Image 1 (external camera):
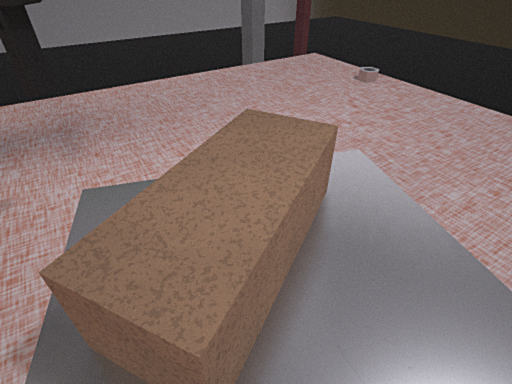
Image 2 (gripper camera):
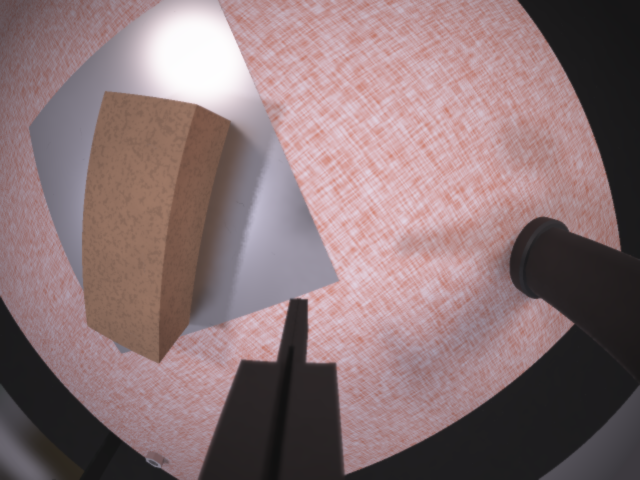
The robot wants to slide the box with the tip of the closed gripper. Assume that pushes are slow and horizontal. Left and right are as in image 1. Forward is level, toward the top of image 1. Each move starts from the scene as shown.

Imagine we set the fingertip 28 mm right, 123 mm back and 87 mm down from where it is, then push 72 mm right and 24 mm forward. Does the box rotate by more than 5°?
Yes

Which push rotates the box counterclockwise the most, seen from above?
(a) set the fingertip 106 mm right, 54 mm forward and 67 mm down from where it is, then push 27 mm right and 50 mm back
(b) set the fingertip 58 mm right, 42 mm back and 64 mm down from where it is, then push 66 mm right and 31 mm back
(b)

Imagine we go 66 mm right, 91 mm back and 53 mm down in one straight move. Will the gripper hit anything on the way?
Yes.
